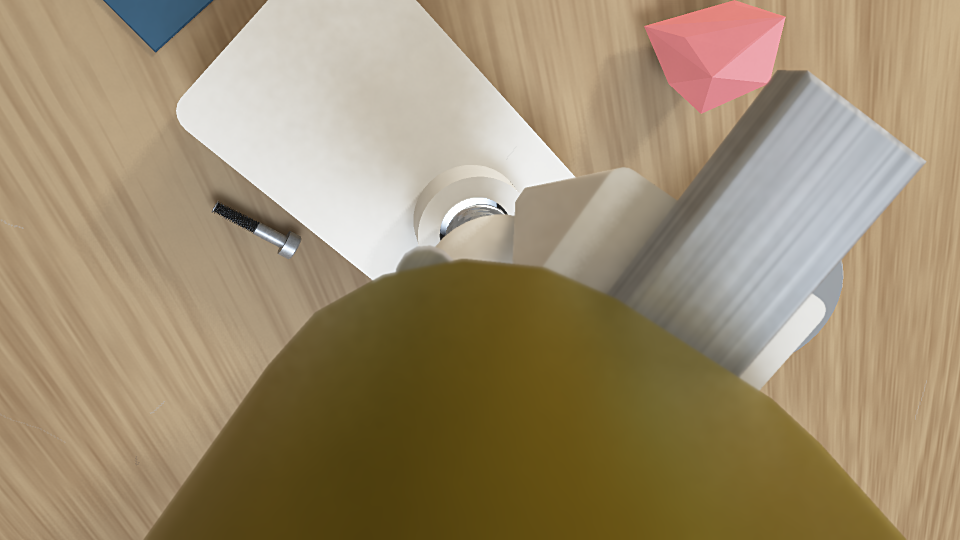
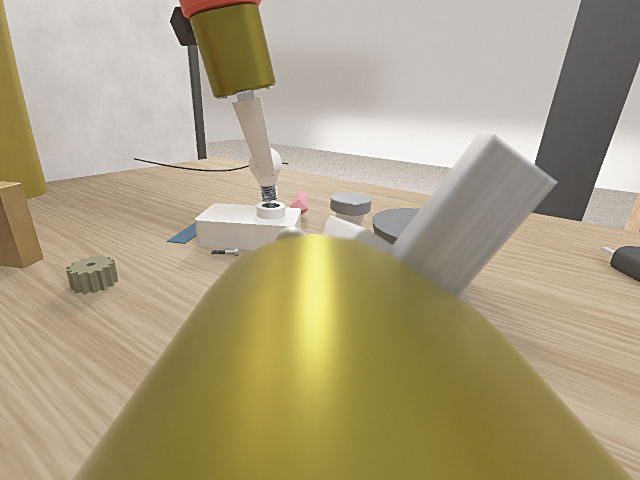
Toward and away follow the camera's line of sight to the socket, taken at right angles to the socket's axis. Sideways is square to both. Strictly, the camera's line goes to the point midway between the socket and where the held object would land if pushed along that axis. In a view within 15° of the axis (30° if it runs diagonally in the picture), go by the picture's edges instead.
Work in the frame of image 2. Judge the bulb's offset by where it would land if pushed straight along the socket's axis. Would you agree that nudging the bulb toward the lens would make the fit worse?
No
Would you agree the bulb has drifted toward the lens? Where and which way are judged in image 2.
No
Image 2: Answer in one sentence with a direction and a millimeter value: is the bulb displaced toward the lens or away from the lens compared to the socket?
It is displaced 0.9 mm away from the lens.
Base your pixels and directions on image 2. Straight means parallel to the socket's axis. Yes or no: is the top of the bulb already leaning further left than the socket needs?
yes
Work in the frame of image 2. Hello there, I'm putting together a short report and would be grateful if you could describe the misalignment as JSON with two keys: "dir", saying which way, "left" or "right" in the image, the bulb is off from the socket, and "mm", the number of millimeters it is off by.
{"dir": "left", "mm": 1.0}
